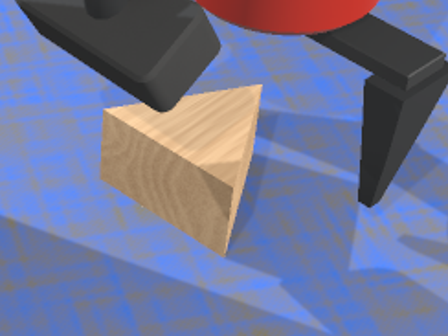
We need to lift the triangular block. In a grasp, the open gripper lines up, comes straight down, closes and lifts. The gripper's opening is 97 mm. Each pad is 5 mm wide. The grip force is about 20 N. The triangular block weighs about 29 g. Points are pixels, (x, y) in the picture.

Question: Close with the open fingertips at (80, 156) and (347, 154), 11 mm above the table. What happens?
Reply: It's held firmly, and lifts cleanly.
